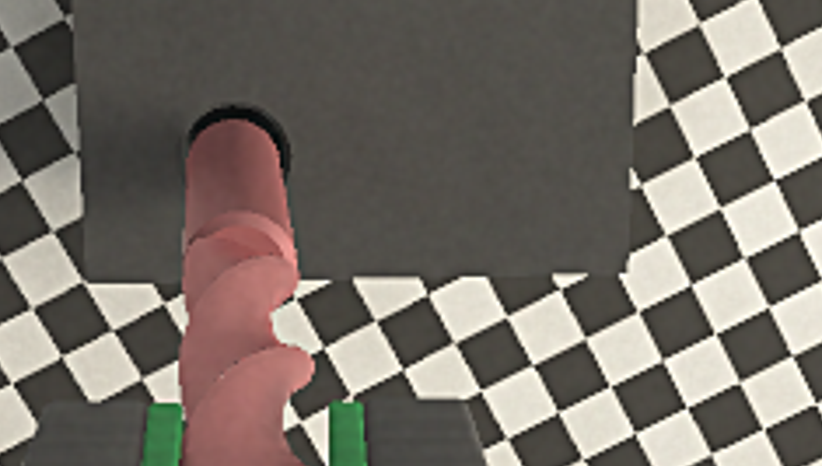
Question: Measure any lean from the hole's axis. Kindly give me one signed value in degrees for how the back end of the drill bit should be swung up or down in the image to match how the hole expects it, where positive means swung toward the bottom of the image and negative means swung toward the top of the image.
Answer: +3°
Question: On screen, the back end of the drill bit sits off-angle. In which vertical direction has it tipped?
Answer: Up
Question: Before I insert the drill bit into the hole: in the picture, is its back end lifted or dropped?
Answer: Lifted
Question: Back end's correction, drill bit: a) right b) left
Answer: b
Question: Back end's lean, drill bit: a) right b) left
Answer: a
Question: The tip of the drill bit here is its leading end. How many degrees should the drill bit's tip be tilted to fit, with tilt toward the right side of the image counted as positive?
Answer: 2°
